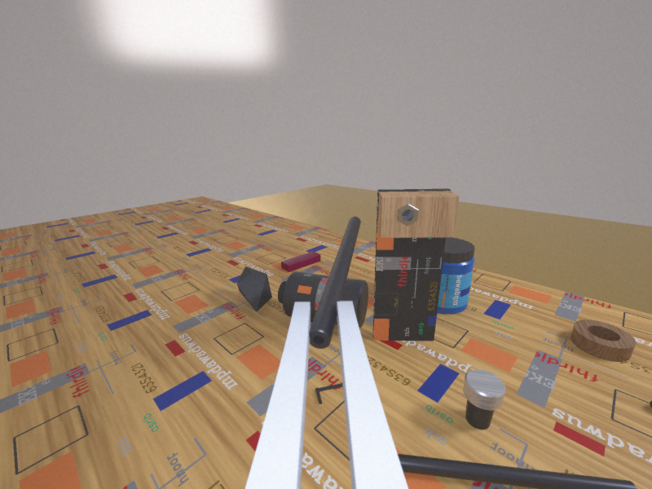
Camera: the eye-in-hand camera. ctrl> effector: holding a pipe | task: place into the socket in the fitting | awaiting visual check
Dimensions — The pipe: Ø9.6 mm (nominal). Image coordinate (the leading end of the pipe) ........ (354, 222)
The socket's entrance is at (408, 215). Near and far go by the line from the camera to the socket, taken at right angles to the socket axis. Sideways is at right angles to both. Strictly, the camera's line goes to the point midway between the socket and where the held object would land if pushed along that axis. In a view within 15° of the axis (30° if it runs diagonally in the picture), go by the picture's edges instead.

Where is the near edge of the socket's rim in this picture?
(405, 210)

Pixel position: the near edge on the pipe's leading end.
(352, 216)

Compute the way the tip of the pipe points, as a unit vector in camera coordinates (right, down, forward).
[0.19, -0.40, 0.90]

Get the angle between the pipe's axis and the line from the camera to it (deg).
21°

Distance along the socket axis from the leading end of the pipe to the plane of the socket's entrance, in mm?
Hard to tell from this far: about 0 to 27 mm. A closer look would help.

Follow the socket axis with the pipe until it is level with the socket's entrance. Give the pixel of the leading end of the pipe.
(354, 219)

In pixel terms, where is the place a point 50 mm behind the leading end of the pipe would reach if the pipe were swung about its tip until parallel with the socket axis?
(357, 243)

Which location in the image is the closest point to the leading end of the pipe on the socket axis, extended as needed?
(410, 218)

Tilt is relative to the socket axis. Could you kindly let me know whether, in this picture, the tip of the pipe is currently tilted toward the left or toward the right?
The tip is tilted toward the right.

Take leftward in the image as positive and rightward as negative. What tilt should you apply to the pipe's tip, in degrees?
9°

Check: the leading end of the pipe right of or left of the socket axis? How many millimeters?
left, 41 mm

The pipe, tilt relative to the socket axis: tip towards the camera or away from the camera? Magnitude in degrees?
0°
